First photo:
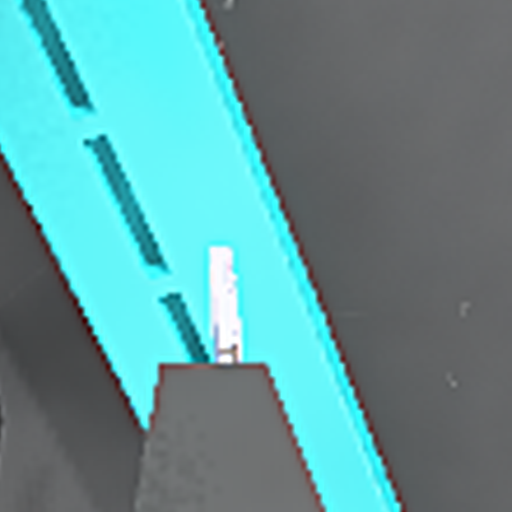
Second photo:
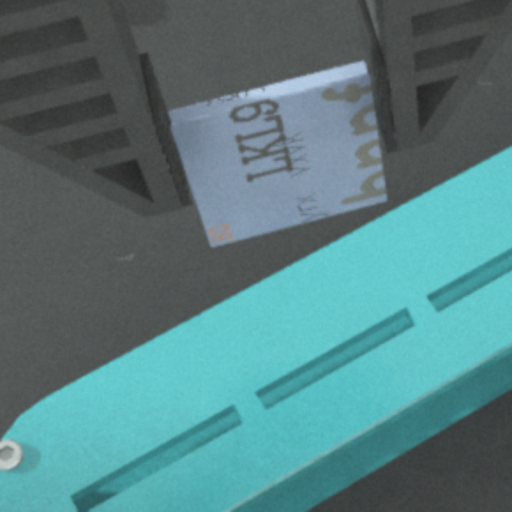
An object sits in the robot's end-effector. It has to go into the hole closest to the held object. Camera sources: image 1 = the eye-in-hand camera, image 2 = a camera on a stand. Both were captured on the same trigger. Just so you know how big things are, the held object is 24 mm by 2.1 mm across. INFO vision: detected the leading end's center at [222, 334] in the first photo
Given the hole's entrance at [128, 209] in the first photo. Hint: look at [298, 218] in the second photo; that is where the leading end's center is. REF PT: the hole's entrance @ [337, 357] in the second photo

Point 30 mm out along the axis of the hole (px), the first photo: [140, 403]
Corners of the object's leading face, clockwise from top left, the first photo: [211, 246], [230, 245], [232, 416], [214, 417]
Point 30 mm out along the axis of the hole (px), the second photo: [333, 249]
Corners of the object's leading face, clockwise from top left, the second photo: [208, 234], [383, 188], [387, 201], [211, 248]
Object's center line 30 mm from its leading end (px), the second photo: [270, 101]
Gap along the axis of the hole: 23.8 mm
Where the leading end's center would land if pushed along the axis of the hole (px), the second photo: [304, 304]
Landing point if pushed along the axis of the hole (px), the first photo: [201, 189]
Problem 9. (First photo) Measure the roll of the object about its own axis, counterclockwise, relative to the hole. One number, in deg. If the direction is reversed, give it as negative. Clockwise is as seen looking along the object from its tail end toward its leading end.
-17.6
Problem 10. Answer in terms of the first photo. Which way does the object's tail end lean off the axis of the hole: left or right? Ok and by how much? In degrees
Left, 2.5°
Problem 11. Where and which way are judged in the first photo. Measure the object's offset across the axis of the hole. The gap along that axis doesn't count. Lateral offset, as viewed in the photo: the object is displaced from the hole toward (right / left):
Right
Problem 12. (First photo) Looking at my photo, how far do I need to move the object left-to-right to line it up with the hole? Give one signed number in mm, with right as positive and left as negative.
-9.6 mm
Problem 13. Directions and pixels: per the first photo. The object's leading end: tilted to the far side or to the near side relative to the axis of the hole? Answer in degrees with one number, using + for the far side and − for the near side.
5.0
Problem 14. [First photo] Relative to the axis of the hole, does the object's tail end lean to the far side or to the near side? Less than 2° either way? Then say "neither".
Near side
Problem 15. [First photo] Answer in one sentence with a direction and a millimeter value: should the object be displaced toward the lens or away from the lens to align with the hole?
It should be displaced 2.1 mm away from the lens.
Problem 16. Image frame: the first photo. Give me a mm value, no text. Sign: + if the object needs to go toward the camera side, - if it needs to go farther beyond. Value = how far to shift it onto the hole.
-2.1
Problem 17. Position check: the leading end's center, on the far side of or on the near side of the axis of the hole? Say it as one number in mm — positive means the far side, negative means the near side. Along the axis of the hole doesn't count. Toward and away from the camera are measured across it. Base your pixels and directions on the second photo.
8.9
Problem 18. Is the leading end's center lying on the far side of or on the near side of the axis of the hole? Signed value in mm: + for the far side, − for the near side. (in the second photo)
8.9
